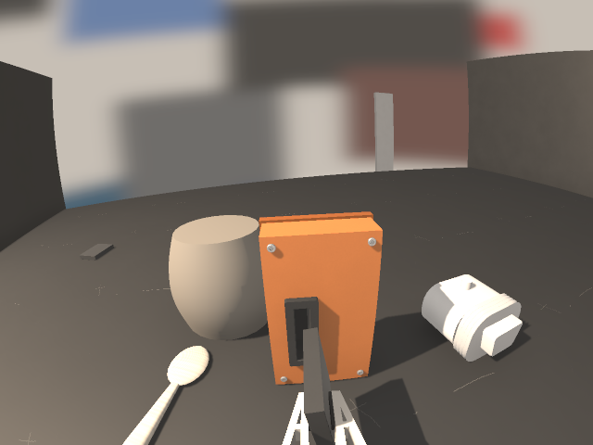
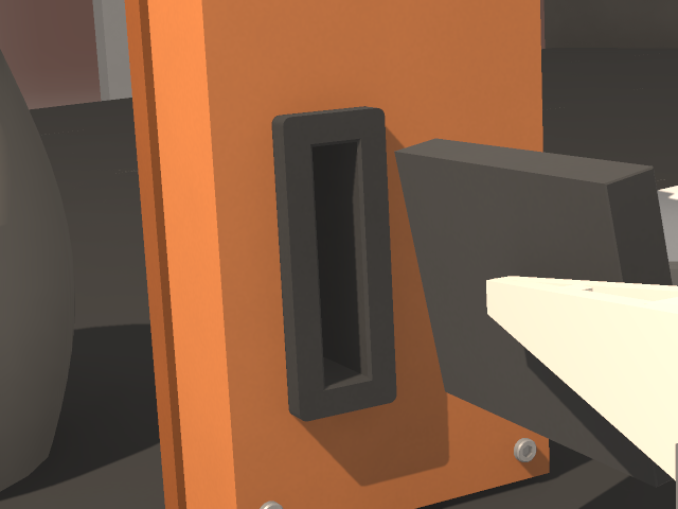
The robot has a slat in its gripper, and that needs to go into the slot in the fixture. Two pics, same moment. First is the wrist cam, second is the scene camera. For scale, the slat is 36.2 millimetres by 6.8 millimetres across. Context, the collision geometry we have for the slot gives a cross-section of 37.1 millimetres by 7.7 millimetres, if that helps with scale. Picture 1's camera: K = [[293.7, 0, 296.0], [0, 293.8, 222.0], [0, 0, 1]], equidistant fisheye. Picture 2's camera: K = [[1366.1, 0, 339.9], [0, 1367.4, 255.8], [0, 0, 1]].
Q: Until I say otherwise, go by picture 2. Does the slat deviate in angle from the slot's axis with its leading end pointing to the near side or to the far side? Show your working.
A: Leading end at (439, 266)
10 mm back along its center line: (476, 277)
If it were straight, that would be at (479, 278)
The difference has a component of 3.3 px to the near side
At about 5.95 px/mm, that's 3.3 / 5.95 = 0.6 mm
Its back end leans asin(0.6 / 10) = 3° that way, so its leading end points to the far side
Answer: far side
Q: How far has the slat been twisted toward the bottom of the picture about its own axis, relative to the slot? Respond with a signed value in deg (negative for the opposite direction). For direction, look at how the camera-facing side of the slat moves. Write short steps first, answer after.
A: Across its leading end, its midline runs from (414, 144) to (463, 383)
Matched to the slot, that would run from (433, 140) to (445, 389)
So it's rolled about 10° toward the bottom of the picture
Answer: 10
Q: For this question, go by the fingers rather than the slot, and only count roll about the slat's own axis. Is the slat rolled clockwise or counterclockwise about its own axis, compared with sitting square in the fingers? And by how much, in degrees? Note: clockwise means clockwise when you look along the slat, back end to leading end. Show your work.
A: Across its leading end, its midline runs from (414, 144) to (463, 383)
Square in the fingers, that would run from (433, 140) to (445, 389)
So it's rolled about 10° counterclockwise
Answer: counterclockwise, 10°
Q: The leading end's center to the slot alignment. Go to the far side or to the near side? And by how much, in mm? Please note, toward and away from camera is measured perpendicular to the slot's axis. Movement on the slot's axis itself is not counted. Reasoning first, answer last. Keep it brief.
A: Picture 2: leading end at (439, 266), slot at (342, 265)
Picture 1: leading end at (317, 355), slot at (303, 336)
Let g be the gap along the axis, d the offset away from picture 2's camera, and s the offset downward in picture 2
s ≈ -4.1 mm
In picture 2 it looks 13.3 mm out along the axis: 0.51 g + 0.86 d + 0.02 s = 13.3
In picture 1 it looks 6.0 mm across the axis (right is positive): 0.9 d - 0.43 s = 6.0
Solving: g = 18.3 mm, d = 4.7 mm
Answer: near side, 4.7 mm
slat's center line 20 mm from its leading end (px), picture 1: (319, 385)
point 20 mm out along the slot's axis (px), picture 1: (305, 361)
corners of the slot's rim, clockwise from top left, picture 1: (294, 309), (309, 308), (310, 359), (297, 360)
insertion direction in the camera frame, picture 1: [-0.04, -0.31, 0.95]
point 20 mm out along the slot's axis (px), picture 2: (411, 288)
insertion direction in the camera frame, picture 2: [-0.48, -0.15, 0.86]
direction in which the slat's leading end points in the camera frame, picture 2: [-0.44, -0.14, 0.89]
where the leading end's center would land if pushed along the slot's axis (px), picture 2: (374, 247)
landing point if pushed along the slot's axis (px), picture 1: (313, 333)
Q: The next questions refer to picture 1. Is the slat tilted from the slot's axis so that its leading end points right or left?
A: right
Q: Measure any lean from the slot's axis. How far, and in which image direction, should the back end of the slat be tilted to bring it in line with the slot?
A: 3° to the right
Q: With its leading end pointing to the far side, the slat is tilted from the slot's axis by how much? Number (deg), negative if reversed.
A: 1
